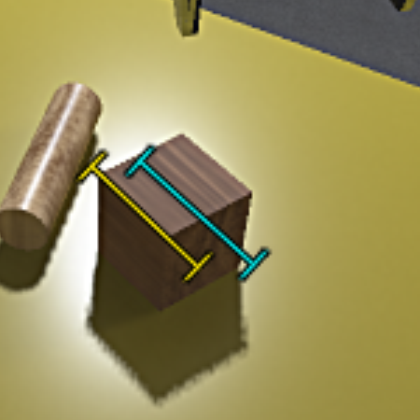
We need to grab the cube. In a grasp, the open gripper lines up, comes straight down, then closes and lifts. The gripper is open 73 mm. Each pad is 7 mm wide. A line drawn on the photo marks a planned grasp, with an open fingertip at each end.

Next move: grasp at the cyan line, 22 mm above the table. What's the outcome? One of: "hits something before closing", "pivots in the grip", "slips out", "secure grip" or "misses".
secure grip
